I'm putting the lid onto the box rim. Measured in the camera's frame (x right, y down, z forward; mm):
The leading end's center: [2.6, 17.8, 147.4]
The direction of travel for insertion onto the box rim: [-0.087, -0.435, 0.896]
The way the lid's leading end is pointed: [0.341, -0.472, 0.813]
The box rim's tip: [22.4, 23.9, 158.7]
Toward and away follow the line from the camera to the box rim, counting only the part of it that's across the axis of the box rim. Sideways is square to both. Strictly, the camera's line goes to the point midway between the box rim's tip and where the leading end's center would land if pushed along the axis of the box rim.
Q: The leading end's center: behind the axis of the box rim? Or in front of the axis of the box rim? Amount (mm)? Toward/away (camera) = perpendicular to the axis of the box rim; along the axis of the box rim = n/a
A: 15.5 mm in front
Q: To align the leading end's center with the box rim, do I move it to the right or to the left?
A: Right
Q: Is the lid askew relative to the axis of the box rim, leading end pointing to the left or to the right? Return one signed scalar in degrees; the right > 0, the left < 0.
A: +25.1
